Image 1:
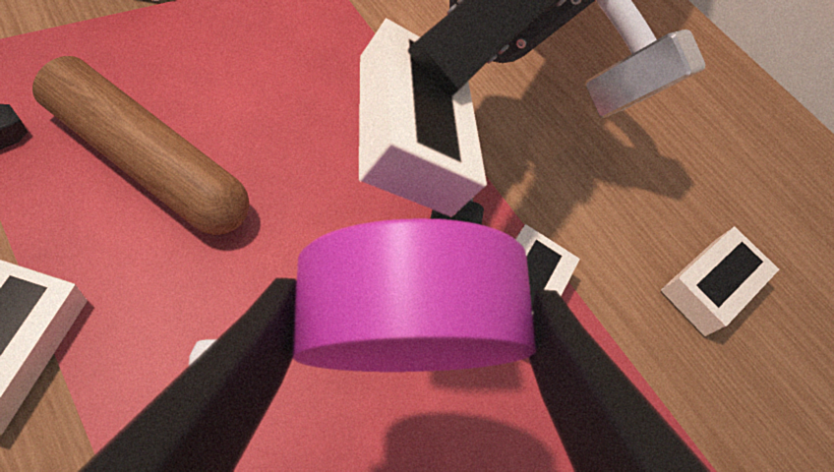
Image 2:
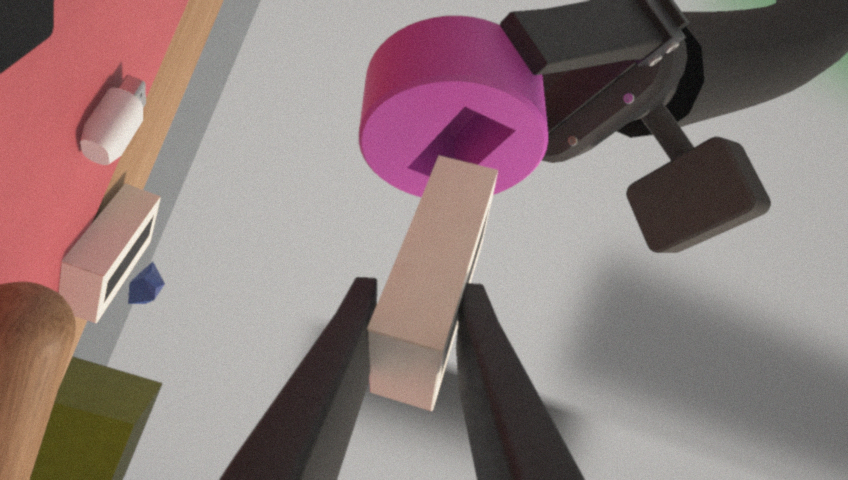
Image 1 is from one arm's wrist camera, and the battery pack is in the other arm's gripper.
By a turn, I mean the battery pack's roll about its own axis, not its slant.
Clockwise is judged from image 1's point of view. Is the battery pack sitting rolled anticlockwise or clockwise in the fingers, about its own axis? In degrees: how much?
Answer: anticlockwise, 1 degree
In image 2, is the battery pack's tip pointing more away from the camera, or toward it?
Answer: away
